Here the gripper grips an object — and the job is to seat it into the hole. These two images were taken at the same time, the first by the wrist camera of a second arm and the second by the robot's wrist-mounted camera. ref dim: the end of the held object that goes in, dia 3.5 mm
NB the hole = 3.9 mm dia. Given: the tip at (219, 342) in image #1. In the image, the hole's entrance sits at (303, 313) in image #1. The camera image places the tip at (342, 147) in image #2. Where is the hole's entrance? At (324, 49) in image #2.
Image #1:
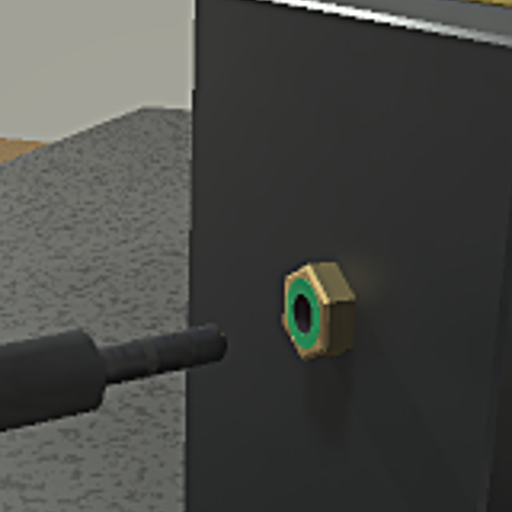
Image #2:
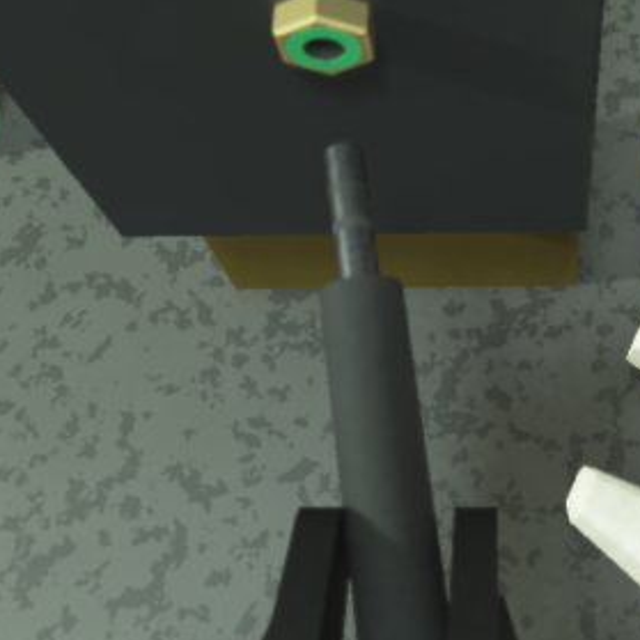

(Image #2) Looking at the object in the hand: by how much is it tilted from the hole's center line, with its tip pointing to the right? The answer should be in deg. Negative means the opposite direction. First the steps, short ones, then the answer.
Tip at (342, 147)
30 mm back along its center line: (384, 476)
If it were straight, that would be at (321, 481)
The difference has a component of 61.9 px to the right
At about 12.66 px/mm, that's 61.9 / 12.66 = 4.9 mm
Its back end leans asin(4.9 / 30) = 9° that way, so its tip points to the left
So: -9
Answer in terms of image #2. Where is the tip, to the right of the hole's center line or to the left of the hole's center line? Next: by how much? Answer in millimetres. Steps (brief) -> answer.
Tip at (342, 147), hole at (324, 49)
Gap along the axis ≈ 9.8 mm
Pushed straight in, it lands at (348, 54)
Its miss has a component of 25.1 px to the right
Scale that way ≈ 10.92 px/mm
Offset = 25.1 / 10.92 = 2.3 mm
So: 2.3 mm right
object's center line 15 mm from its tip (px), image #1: (74, 372)
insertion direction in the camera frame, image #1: [0.92, -0.11, 0.38]
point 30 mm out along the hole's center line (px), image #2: (301, 359)
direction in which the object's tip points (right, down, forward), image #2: [-0.16, -0.90, 0.40]
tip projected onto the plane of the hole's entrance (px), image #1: (313, 330)
